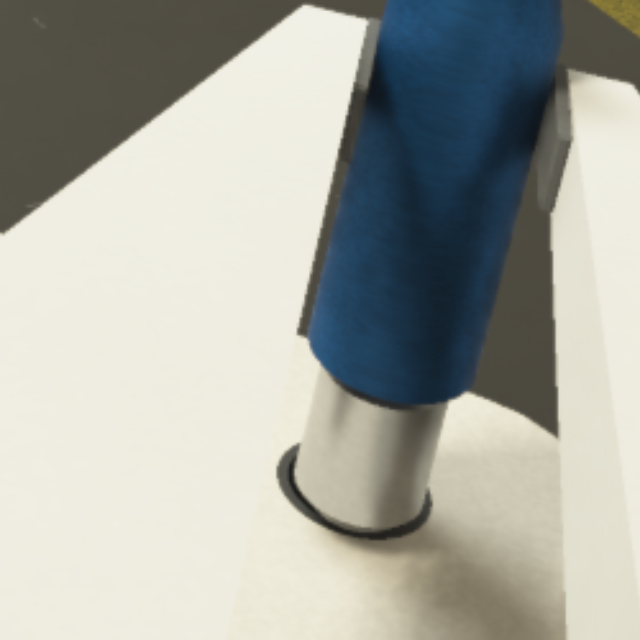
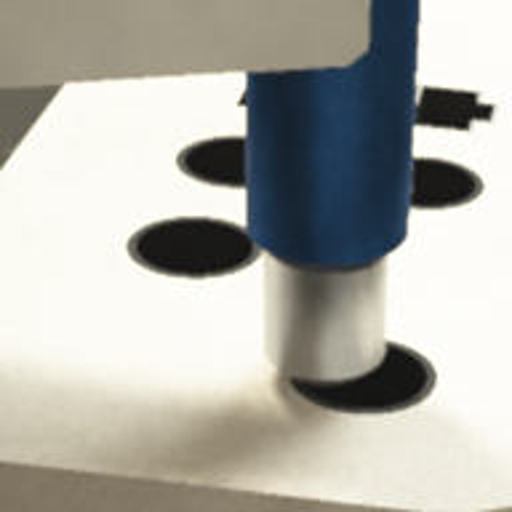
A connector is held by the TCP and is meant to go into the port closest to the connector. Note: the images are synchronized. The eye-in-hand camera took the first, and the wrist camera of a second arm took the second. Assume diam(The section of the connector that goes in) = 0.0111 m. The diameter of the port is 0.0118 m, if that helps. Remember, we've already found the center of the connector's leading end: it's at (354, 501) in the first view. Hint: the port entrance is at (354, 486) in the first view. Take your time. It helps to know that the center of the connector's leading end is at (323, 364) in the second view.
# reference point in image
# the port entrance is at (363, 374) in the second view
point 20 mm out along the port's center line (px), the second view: (371, 176)
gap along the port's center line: 1 mm
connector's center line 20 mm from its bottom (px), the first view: (408, 287)
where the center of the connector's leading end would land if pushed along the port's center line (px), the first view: (352, 512)
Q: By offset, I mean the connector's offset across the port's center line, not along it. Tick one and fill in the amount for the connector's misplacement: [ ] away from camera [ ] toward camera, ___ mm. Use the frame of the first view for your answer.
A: Toward camera, 4 mm
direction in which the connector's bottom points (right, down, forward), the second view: [-0.08, 0.83, 0.56]
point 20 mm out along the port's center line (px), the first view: (406, 277)
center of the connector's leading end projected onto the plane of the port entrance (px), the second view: (323, 373)
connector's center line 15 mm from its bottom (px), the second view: (327, 216)
